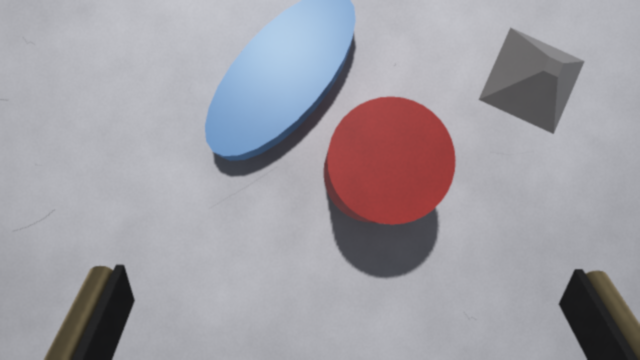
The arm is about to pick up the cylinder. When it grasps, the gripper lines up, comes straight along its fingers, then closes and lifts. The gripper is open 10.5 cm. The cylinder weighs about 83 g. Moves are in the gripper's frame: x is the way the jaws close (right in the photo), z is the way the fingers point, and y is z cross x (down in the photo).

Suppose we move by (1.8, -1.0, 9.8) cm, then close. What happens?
It slips out as the fingers close.

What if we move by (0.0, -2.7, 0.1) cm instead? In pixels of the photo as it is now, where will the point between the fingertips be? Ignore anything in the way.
(357, 193)

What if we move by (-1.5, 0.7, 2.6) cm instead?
(292, 233)

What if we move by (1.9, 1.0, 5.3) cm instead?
(394, 189)

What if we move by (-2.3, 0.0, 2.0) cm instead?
(260, 228)

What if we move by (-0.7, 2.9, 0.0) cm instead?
(317, 356)

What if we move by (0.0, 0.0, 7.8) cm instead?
(337, 125)

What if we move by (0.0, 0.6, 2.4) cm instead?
(343, 235)
